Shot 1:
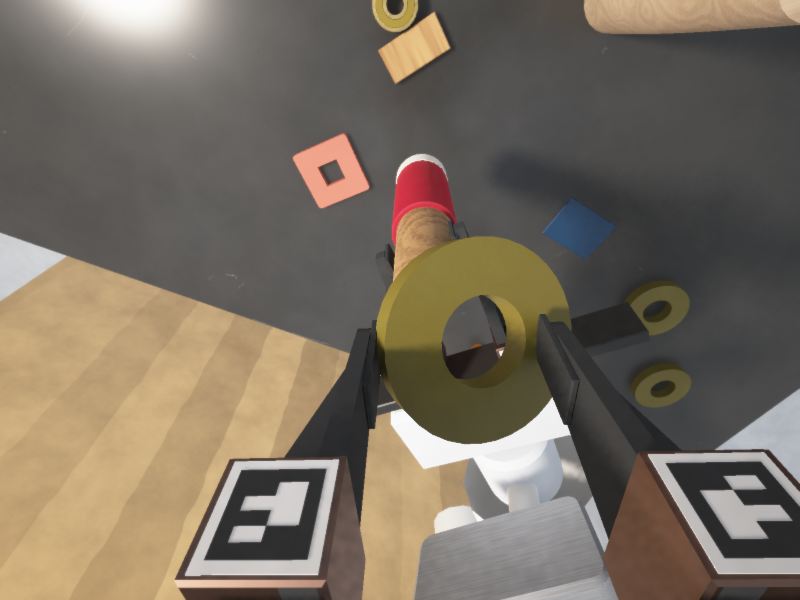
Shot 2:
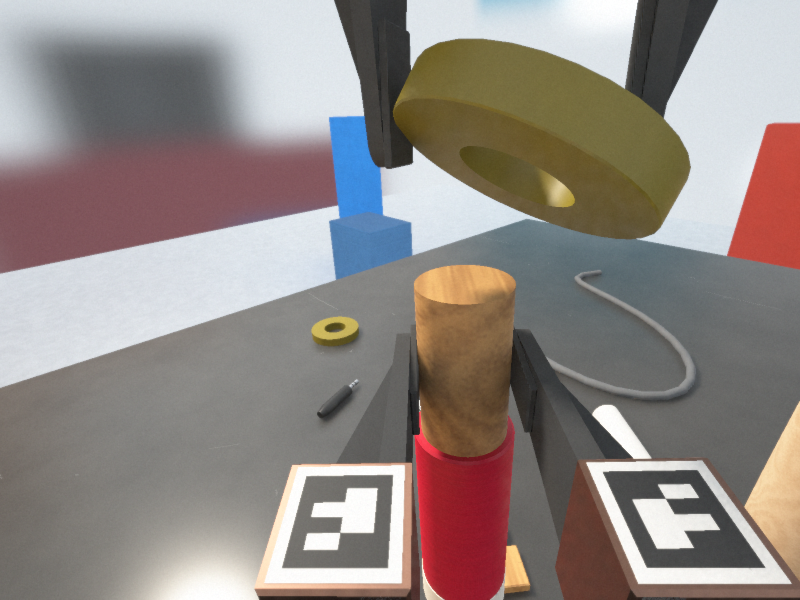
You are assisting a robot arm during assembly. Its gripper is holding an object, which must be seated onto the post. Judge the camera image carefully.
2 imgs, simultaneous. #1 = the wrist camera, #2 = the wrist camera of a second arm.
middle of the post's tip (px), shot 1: (428, 289)
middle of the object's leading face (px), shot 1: (468, 336)
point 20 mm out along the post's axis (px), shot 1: (430, 329)
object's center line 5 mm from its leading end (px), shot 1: (477, 339)
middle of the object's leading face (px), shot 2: (514, 178)
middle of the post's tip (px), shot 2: (464, 282)
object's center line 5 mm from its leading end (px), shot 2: (527, 153)
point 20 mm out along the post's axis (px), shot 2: (464, 188)
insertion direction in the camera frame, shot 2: [0.06, 0.90, 0.42]
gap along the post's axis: 22.0 mm
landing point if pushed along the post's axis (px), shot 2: (509, 288)
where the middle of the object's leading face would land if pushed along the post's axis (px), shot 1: (460, 290)

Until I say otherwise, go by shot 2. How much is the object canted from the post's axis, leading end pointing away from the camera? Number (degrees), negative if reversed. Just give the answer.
-24.4

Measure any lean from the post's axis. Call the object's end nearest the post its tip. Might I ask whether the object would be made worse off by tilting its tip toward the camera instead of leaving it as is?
Yes

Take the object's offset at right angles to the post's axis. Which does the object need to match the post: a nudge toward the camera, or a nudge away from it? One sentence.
It needs a nudge away from the camera.

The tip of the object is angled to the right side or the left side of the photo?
It is angled to the left side.

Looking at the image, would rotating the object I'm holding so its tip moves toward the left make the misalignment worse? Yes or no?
Yes

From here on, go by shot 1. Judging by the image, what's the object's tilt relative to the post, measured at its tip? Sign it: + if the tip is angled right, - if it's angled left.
-23.5°

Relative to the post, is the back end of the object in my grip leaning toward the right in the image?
Yes
